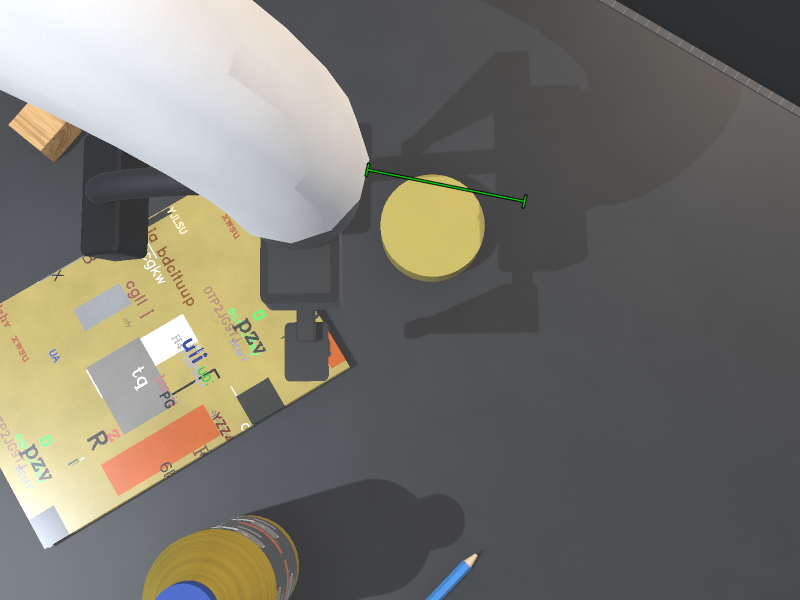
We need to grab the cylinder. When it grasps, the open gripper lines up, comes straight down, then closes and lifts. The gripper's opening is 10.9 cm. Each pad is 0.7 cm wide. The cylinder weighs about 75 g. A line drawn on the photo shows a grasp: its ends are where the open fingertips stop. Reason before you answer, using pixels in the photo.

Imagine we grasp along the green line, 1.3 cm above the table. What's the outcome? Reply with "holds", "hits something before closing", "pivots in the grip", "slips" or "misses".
Open fingertips: (367, 169) and (524, 201)
Way in: clear.
The fingers overlap it by 0.9 cm from their tips.
They meet a corner or a slope.
That's too steep for friction to hold.
Answer: slips
